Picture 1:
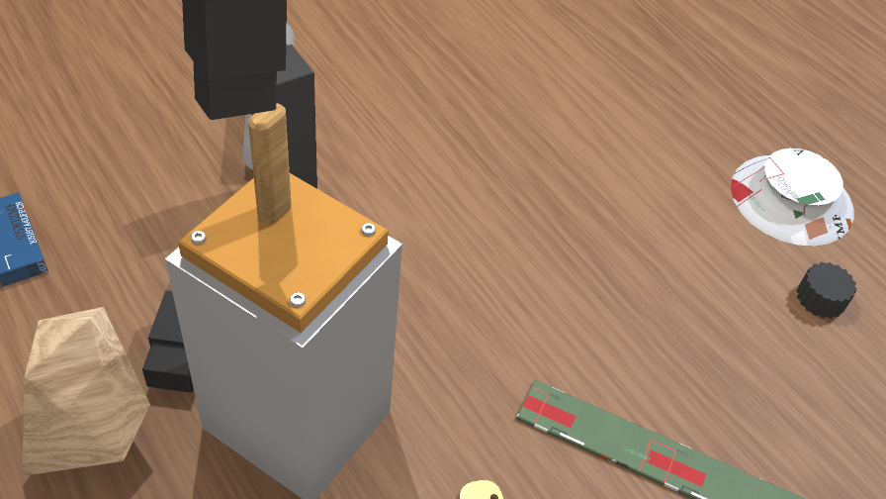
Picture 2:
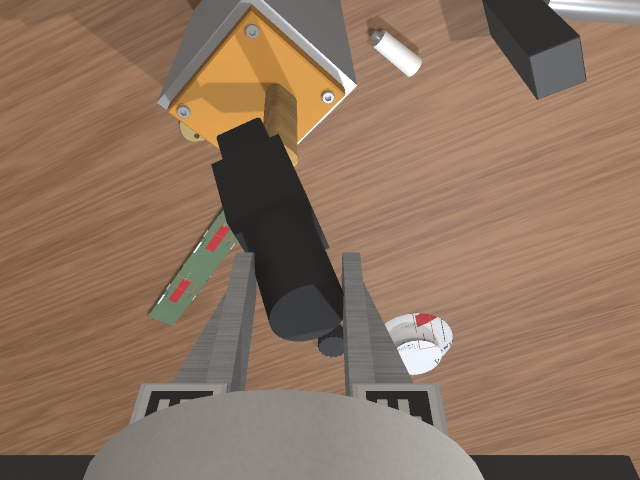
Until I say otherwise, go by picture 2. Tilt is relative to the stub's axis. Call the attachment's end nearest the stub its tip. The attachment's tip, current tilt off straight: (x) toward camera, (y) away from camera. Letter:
x
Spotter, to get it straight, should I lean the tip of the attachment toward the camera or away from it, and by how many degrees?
Away from the camera, 2°
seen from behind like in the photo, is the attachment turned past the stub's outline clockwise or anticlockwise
clockwise
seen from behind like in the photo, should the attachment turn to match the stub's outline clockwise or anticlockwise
anticlockwise
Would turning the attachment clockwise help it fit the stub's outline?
No.
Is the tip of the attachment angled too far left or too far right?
Too far left
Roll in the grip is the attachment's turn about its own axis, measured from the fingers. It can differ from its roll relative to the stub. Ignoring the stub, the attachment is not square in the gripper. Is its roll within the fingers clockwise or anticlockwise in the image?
Anticlockwise
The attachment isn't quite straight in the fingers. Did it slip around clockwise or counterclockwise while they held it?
It slipped around counterclockwise, 18 degrees.
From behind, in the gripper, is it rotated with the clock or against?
against
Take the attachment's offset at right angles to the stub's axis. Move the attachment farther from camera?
Yes
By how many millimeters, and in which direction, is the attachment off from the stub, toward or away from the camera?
8.6 mm toward the camera
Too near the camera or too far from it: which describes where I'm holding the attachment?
Too near the camera.
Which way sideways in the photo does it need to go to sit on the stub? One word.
right
